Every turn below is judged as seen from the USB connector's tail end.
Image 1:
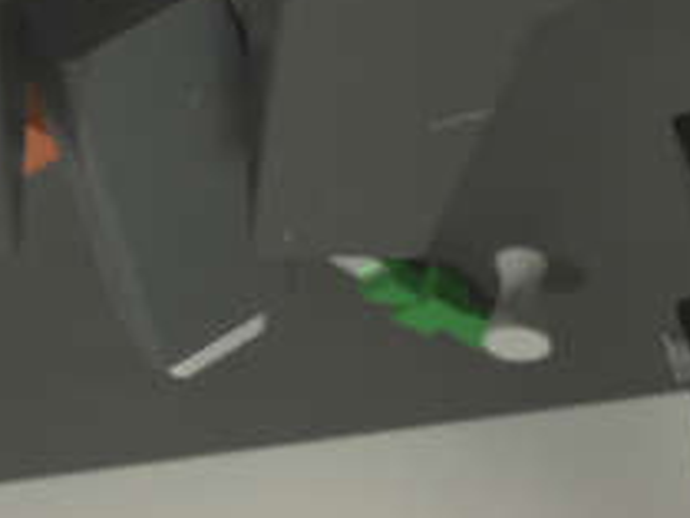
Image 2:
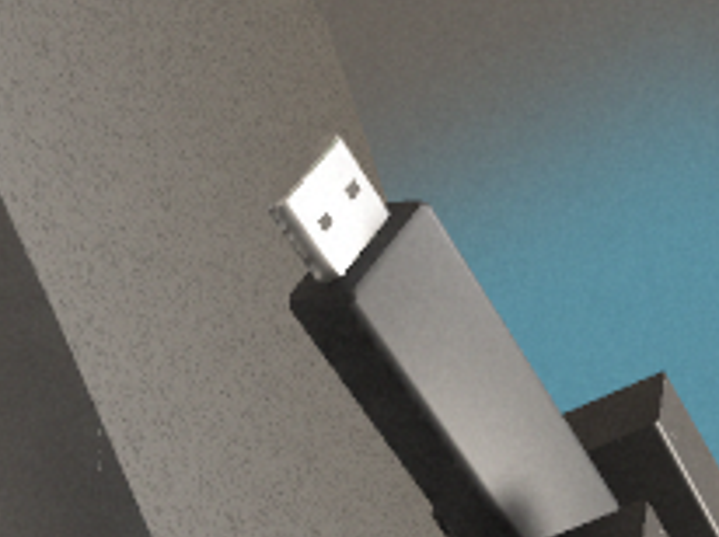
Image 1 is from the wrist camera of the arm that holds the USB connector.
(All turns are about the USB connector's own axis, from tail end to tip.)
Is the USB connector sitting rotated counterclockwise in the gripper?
Yes
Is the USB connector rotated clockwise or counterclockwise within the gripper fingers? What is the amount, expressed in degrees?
30 deg counterclockwise
